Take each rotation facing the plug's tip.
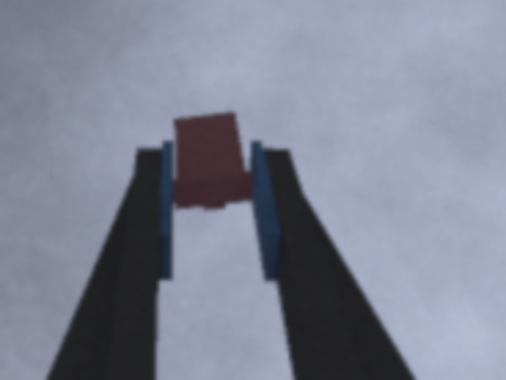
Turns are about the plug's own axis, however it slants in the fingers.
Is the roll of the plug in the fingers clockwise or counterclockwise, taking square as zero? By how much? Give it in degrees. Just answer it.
Clockwise, 8°
